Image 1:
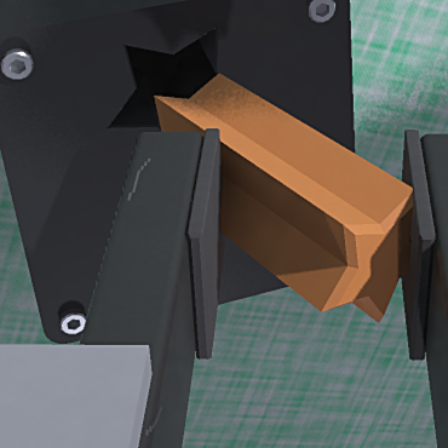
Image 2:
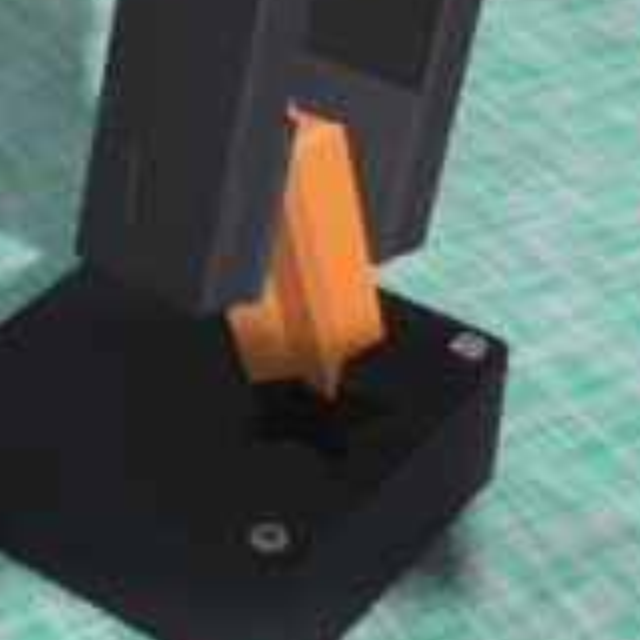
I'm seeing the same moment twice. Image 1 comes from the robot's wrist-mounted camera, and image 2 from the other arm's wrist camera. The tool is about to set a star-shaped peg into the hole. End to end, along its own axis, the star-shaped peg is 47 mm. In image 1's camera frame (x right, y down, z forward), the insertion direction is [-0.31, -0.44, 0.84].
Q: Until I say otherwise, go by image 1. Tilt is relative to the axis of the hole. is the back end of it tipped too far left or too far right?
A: right
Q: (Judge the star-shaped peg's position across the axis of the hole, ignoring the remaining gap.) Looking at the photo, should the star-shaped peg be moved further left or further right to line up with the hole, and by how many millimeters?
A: Further right, 0.8 mm
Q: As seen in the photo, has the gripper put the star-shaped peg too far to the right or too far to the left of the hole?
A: It has put it too far to the left.
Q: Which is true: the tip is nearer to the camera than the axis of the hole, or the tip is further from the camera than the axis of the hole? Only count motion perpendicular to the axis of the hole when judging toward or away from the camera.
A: further
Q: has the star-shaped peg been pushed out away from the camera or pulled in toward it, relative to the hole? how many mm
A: pushed out away from the camera, 0.9 mm
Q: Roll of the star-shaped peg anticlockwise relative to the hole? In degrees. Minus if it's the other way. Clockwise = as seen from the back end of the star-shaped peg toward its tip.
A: -3
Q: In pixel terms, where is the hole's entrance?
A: [178, 91]
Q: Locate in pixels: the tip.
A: [188, 128]
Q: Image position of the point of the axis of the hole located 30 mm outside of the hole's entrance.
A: [219, 188]
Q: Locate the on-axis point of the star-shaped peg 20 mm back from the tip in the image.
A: [261, 178]
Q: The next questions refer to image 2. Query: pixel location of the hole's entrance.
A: [311, 407]
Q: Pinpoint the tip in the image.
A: [310, 345]
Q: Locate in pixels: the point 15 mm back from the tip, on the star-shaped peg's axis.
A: [295, 283]
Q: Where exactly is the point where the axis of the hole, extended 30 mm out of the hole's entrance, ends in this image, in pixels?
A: [321, 234]
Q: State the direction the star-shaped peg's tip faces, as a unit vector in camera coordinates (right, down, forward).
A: [0.22, 0.57, 0.79]
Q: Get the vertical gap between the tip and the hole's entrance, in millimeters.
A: 10.3
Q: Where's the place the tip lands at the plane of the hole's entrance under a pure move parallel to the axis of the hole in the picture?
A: [307, 402]
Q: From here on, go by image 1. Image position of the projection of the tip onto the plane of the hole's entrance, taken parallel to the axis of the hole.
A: [175, 98]
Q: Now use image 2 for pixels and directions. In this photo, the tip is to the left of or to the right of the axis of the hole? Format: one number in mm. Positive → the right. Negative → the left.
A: -0.6
